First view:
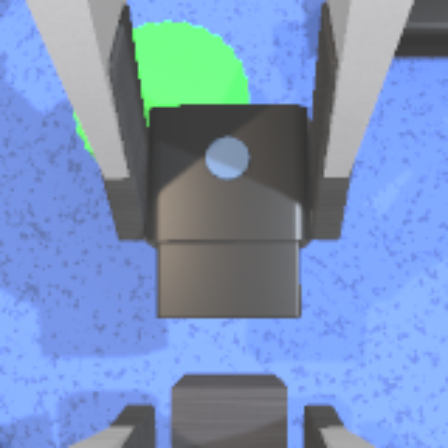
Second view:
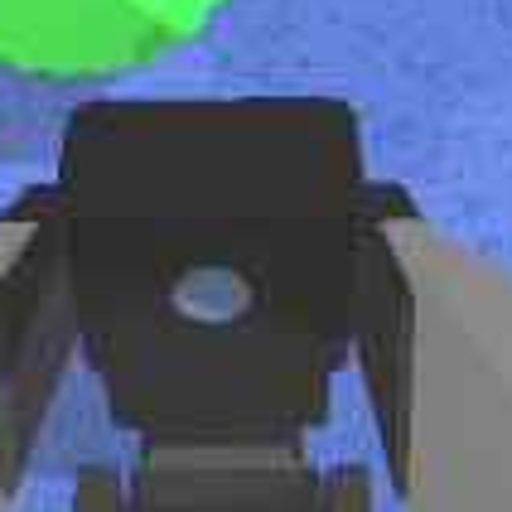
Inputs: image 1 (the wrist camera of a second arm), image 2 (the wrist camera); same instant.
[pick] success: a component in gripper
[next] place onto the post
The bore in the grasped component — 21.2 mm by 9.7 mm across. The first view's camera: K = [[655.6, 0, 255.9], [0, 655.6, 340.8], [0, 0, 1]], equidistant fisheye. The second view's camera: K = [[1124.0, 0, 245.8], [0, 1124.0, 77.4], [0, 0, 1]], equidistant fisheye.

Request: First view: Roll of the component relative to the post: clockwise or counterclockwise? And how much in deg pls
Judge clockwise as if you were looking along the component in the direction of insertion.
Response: 0°

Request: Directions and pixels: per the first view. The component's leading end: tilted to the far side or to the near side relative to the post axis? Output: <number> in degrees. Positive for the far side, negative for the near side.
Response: 0

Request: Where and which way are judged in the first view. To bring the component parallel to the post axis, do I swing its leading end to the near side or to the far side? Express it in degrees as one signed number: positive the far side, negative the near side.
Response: 0
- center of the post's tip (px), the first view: x=229, y=373
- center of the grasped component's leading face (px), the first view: x=229, y=318
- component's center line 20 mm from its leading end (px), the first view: x=228, y=203
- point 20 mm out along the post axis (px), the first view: x=229, y=258
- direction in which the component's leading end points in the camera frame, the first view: [0.00, 1.00, 0.04]
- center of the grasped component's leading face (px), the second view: x=219, y=385
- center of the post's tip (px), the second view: x=221, y=432
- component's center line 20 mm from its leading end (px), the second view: x=214, y=269
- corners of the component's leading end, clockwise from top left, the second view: x=118, y=342, x=322, y=341, x=327, y=429, x=110, y=429
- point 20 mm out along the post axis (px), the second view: x=217, y=329
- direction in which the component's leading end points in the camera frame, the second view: [0.01, 0.78, 0.62]
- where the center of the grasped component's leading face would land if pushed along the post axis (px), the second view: x=221, y=431
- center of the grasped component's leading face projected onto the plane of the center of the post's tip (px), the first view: x=229, y=373
